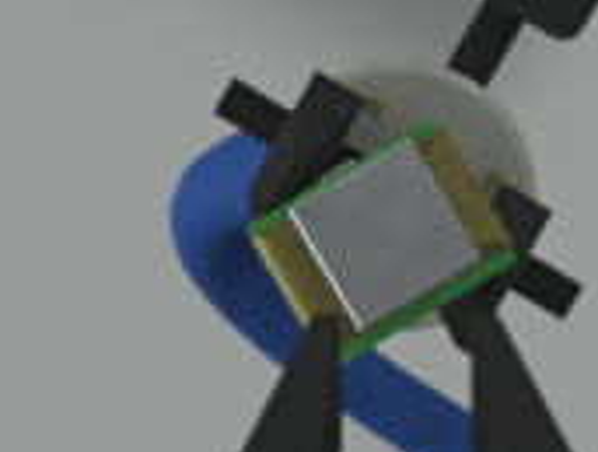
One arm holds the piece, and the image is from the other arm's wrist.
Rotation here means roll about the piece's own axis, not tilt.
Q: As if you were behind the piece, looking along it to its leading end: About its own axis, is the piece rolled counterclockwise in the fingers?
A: yes
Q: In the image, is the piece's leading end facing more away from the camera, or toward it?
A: toward
